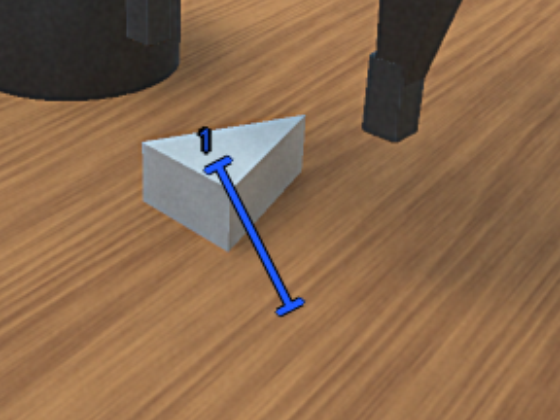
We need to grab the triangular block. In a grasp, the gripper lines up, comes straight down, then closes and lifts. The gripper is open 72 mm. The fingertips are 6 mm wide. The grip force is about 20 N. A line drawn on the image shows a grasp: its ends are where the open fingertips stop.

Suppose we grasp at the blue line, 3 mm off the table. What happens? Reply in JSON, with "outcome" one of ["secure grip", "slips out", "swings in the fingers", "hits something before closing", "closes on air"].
{"outcome": "secure grip"}
